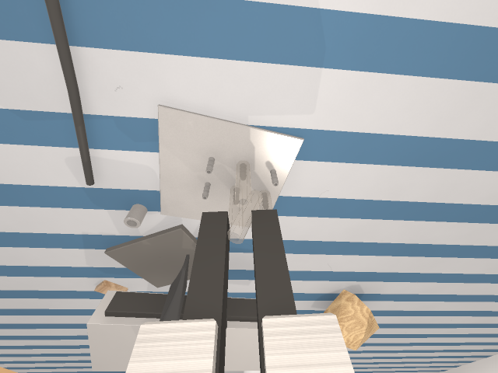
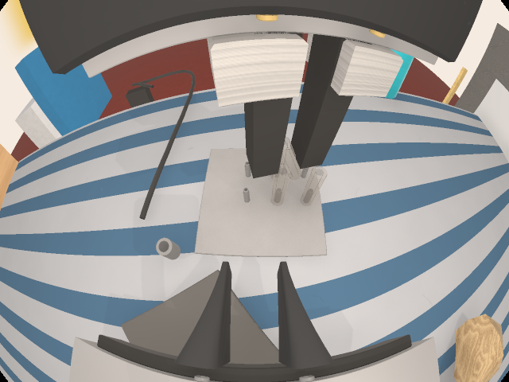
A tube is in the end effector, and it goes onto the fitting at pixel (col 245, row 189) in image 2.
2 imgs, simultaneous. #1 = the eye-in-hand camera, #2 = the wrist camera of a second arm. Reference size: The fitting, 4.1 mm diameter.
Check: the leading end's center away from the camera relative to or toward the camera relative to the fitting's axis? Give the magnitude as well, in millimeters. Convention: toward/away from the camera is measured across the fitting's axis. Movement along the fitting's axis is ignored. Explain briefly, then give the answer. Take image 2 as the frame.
Image 2: leading end at (295, 174), fitting at (245, 189)
Image 1: leading end at (256, 195), fitting at (204, 197)
Let g be the gap along the axis, d the offset away from image 2's camera, and s the offset to the right in image 2
s ≈ 29.7 mm
In image 2 it looks 6.7 mm out along the axis: 0.5 g + 0.84 d - 0.22 s = 6.7
In image 1 it looks -7.8 mm out along the axis: 0.68 g - 0.73 d + 0.05 s = -7.8
Solving: g = 2.0 mm, d = 14.6 mm
Final answer: away, 14.6 mm
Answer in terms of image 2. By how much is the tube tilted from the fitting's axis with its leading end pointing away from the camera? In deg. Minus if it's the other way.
8
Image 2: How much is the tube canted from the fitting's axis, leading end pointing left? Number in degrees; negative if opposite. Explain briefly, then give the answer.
Leading end at (295, 174)
30 mm back along its center line: (283, 147)
If it were straight, that would be at (303, 141)
The difference has a component of 19.7 px left
At about 1.92 px/mm, that's 19.7 / 1.92 = 10.3 mm
Its tail end leans asin(10.3 / 30) = 20° that way, so its leading end points right
Final answer: -20
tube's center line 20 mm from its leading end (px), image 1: (244, 217)
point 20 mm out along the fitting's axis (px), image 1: (199, 221)
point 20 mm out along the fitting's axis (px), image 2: (243, 171)
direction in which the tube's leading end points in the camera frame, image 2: [0.37, 0.37, 0.85]
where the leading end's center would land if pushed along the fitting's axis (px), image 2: (294, 175)
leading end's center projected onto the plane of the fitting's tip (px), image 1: (256, 193)
